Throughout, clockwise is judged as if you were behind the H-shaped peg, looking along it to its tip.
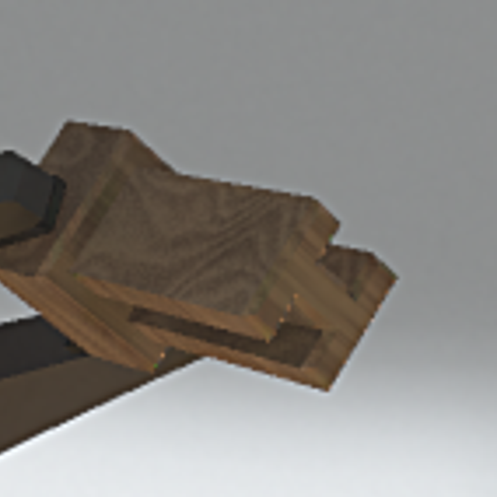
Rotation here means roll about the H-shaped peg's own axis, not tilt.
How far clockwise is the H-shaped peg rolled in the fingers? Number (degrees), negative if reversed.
-6
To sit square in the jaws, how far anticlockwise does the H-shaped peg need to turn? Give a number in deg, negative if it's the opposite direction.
-6
